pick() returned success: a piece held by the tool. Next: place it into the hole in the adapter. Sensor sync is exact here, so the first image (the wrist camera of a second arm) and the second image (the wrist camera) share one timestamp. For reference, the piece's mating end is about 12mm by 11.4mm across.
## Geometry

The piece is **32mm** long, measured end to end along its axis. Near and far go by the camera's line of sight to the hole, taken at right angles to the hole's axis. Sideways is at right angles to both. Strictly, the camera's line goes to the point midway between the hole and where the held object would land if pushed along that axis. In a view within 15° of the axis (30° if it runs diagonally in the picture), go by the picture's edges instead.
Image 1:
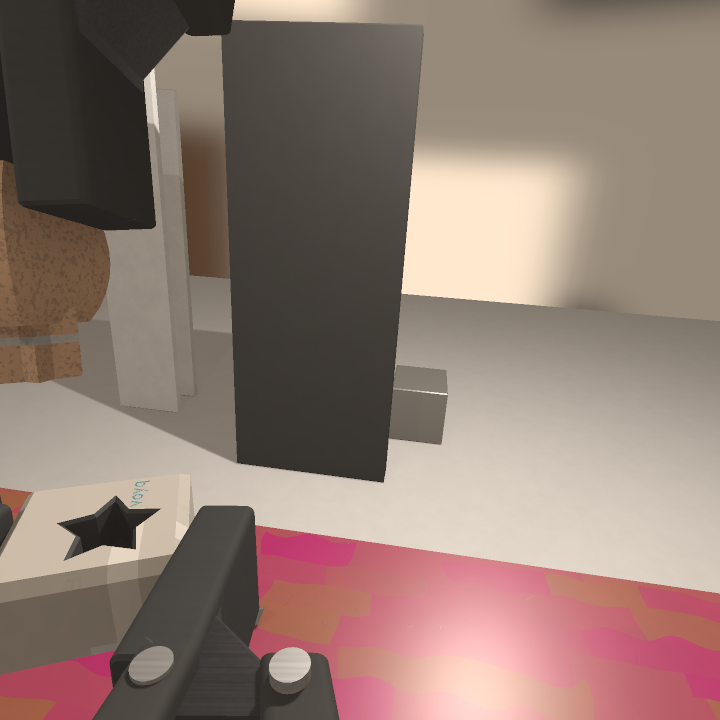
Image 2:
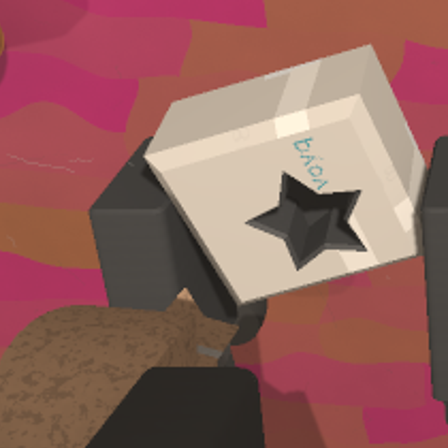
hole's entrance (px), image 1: (107, 525)
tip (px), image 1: (40, 378)
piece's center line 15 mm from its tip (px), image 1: (30, 286)
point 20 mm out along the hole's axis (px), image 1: (90, 424)
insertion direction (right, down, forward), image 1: [-0.04, 0.94, 0.35]
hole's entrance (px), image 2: (311, 222)
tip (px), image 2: (187, 336)
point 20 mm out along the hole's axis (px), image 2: (284, 322)
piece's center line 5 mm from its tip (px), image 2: (169, 359)
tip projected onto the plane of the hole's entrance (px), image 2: (237, 201)
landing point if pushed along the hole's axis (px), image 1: (67, 509)

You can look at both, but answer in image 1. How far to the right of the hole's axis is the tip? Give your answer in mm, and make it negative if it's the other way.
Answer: -5.6

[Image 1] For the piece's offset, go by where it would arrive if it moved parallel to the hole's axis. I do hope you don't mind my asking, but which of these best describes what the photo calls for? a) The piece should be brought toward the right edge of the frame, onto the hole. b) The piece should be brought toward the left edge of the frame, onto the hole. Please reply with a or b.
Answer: a

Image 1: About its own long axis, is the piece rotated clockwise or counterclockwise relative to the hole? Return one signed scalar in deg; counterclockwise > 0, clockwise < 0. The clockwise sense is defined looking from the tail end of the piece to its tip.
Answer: -22

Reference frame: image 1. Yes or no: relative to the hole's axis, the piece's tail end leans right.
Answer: yes

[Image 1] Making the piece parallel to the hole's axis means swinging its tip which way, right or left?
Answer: right

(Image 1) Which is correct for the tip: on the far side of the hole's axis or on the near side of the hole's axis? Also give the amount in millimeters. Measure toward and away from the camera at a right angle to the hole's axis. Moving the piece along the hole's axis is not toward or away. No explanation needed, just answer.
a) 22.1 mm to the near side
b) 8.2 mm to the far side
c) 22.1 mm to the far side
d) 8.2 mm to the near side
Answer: b

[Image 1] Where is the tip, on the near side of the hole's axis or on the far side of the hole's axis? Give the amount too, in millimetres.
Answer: 8.2 mm to the far side

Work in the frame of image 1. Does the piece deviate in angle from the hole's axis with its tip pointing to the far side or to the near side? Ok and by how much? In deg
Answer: 14 deg to the near side

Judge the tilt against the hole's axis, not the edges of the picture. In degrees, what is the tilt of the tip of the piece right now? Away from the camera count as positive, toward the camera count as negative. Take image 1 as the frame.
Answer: -14°
